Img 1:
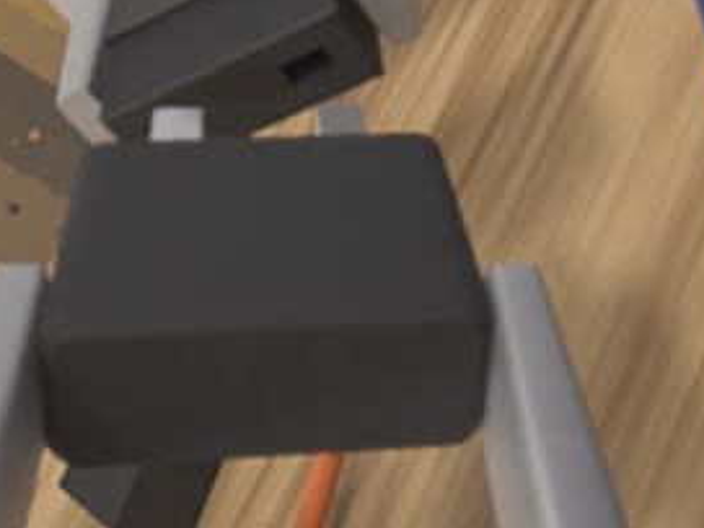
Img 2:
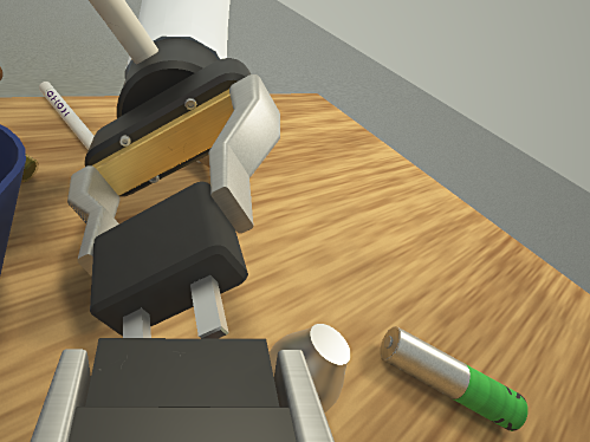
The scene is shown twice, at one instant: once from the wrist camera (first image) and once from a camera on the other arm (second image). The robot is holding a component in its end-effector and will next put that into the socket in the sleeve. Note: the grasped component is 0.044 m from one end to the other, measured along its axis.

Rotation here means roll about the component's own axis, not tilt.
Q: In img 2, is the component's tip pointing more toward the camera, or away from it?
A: Toward
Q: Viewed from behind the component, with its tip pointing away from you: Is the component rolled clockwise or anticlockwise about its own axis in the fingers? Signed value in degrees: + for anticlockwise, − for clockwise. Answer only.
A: 0.3
